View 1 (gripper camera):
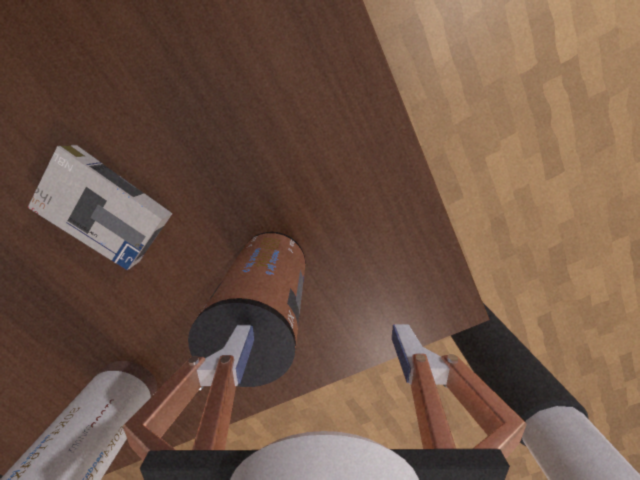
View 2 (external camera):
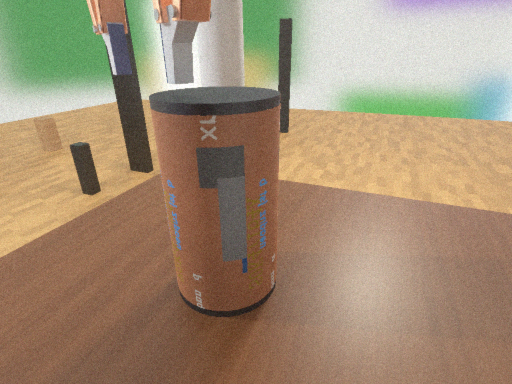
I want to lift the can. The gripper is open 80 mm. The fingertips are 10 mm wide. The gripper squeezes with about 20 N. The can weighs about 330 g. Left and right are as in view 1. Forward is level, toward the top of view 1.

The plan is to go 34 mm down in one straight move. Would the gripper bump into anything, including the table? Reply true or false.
true
